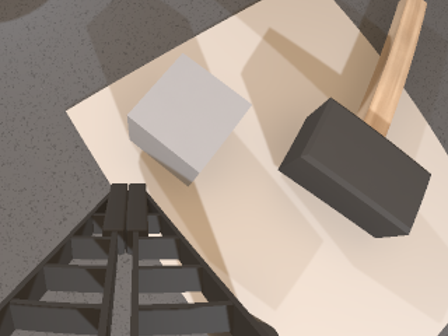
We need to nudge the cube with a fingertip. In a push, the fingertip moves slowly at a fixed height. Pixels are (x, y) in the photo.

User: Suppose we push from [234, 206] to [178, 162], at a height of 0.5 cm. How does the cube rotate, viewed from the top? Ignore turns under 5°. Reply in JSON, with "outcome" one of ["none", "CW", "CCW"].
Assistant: {"outcome": "CW"}
